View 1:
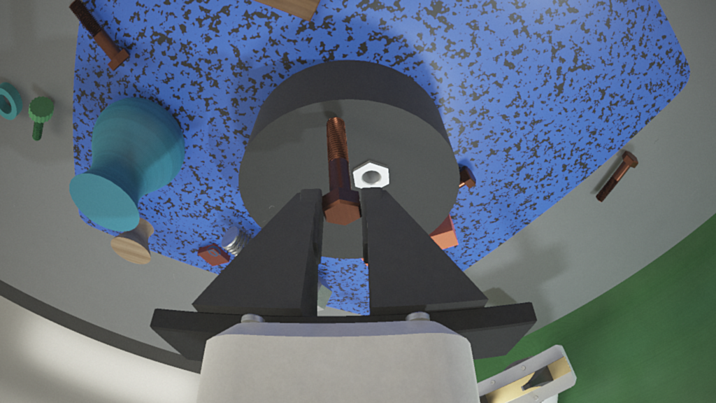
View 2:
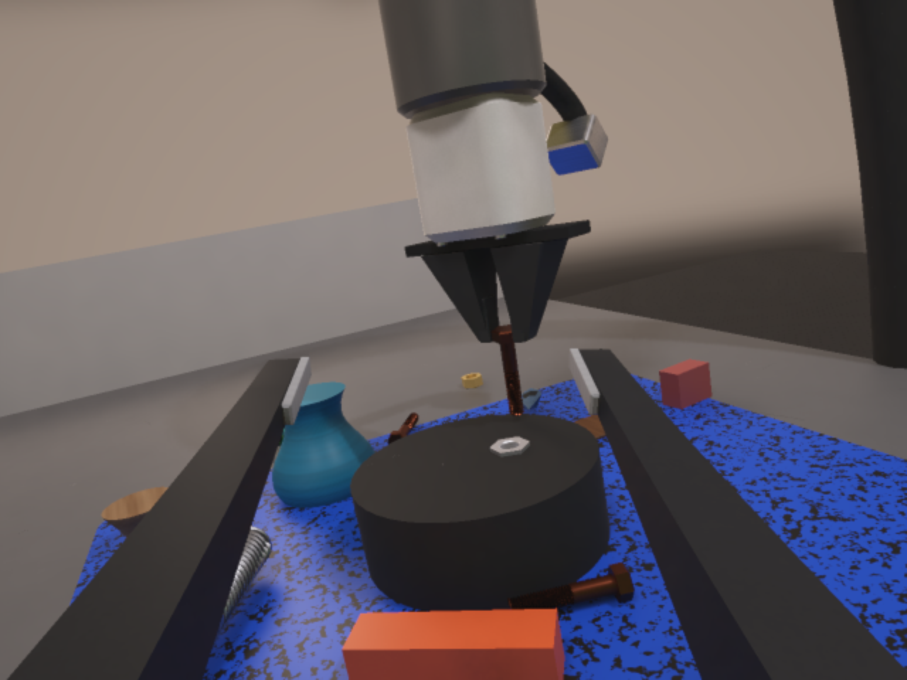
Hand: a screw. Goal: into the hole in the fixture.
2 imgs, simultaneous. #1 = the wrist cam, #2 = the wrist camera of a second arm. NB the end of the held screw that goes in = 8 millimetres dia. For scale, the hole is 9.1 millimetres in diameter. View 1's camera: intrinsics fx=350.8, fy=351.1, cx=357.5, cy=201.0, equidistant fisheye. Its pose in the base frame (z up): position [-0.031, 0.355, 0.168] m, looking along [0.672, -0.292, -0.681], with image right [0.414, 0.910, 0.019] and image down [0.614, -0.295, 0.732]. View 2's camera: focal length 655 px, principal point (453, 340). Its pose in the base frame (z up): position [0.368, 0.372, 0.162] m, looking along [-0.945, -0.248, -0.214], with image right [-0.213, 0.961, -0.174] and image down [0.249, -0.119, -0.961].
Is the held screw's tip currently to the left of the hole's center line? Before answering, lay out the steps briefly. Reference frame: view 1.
Tip at (335, 123), hole at (371, 177)
Gap along the axis ≈ 2.3 mm
Pushed straight in, it lands at (335, 120)
Its miss has a component of 34.6 px left
Scale that way ≈ 2.2 px/mm
Offset = 34.6 / 2.2 = 15.7 mm
Final answer: Yes

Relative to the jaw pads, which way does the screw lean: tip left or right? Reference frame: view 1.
Left

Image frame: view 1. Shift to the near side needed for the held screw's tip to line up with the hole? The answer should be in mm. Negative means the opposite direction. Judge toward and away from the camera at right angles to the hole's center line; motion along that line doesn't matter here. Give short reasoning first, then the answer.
View 1: tip at (335, 123), hole at (371, 177)
View 2: tip at (516, 412), hole at (509, 444)
Let g be the gap along the axis, d the offset away from view 1's camera, and s the offset to the right in view 1
s ≈ -15.8 mm
In view 1 it looks -23.7 mm out along the axis: 0.69 g + 0.73 d + 0.05 s = -23.7
In view 2 it looks 15.9 mm out along the axis: 0.93 g - 0.31 d - 0.22 s = 15.9
Solving: g = 2.2 mm, d = -33.5 mm
Final answer: -33.5

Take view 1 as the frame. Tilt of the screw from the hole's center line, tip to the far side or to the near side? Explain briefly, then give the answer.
Tip at (335, 123)
30 mm back along its center line: (339, 175)
If it were straight, that would be at (333, 171)
The difference has a component of 4.5 px to the far side
At about 2.06 px/mm, that's 4.5 / 2.06 = 2.2 mm
Its rear end leans asin(2.2 / 30) = 4° that way, so its tip points to the near side
Final answer: Near side

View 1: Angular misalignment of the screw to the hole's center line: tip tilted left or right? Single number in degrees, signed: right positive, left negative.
-4
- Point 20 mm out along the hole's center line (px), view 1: (373, 208)
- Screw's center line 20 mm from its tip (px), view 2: (512, 378)
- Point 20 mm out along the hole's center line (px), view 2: (502, 405)
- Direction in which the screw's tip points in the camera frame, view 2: [0.16, 0.94, 0.31]
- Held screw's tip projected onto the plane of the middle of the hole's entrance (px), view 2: (517, 416)
